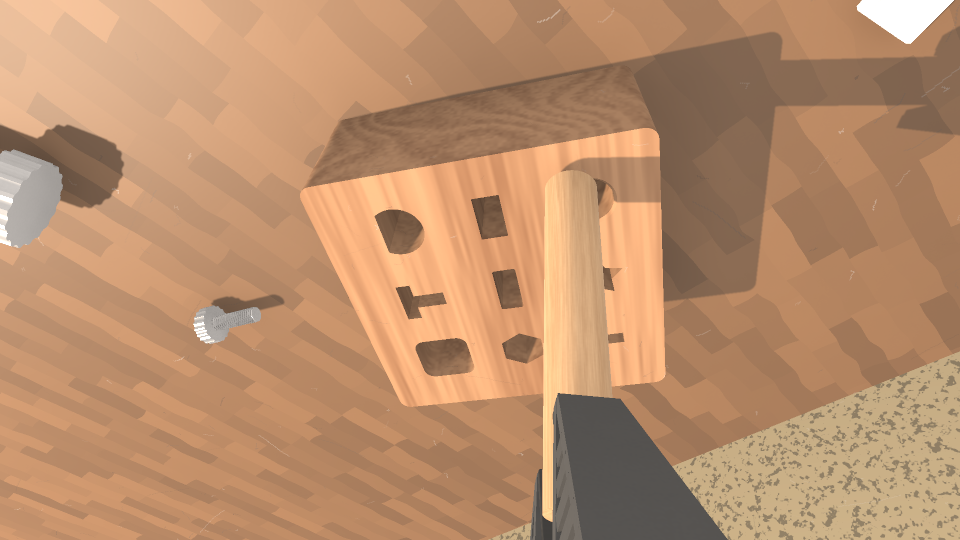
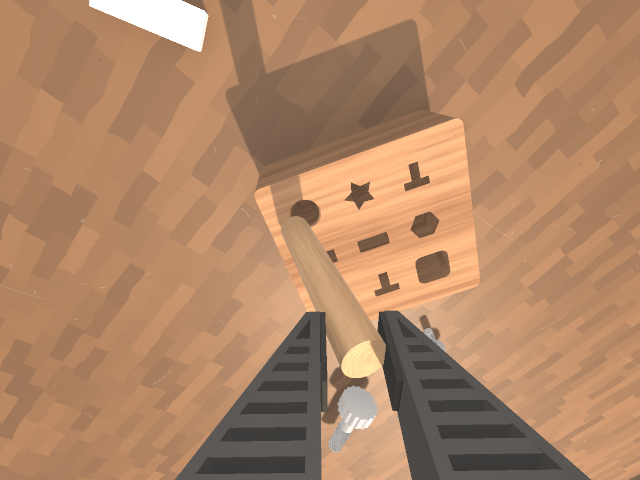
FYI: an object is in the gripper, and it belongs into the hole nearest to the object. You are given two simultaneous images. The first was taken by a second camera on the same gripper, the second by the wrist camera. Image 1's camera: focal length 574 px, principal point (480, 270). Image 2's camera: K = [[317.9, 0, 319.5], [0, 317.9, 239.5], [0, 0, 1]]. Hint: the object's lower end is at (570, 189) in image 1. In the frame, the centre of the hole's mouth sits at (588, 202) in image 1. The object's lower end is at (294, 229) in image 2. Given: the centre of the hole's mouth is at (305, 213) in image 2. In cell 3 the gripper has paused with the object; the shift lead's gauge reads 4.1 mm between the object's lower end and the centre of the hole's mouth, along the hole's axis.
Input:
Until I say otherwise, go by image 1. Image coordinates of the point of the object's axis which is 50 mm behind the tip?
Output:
(575, 319)
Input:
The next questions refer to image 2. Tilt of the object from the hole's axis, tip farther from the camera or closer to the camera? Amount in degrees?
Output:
closer, 1 degree
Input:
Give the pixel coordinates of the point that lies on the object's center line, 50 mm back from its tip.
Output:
(319, 275)
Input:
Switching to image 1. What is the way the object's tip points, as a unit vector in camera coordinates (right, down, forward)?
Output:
[0.08, -0.78, 0.62]
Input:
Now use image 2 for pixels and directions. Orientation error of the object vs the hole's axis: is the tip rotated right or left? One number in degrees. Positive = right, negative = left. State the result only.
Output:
-11
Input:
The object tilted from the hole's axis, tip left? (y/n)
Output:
yes
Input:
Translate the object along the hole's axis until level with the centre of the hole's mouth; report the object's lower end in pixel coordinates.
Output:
(294, 226)
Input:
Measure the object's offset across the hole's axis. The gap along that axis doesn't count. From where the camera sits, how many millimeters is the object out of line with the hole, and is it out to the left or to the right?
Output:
7 mm, to the left
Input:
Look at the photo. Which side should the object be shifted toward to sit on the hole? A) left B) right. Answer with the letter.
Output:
B
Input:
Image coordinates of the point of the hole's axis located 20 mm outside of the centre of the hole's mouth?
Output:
(307, 228)
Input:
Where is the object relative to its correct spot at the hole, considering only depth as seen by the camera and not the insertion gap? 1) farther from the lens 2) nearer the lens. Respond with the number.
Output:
1
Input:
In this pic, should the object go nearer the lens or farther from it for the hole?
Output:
Nearer
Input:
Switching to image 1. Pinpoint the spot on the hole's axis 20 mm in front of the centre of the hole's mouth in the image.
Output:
(595, 238)
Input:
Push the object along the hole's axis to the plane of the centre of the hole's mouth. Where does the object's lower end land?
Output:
(569, 182)
